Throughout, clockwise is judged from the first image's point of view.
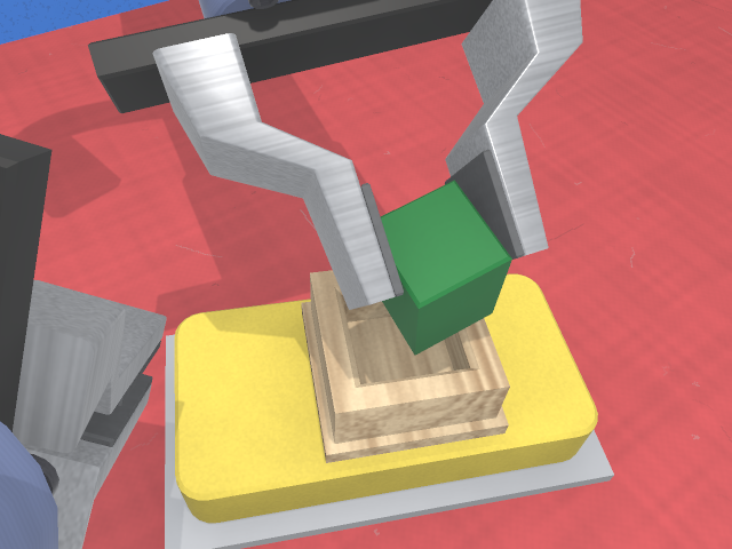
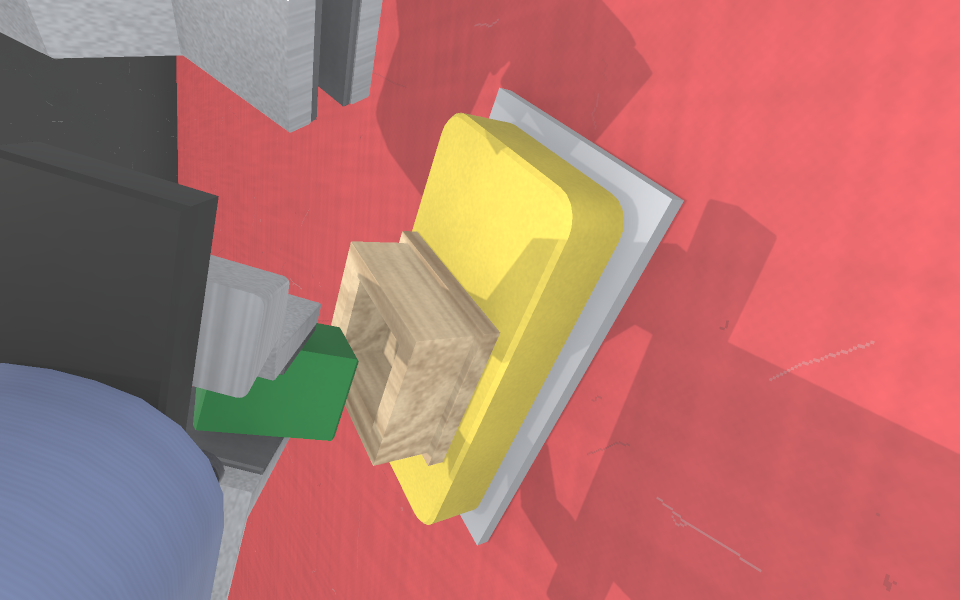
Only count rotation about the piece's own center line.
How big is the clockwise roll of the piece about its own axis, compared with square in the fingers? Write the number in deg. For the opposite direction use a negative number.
-8
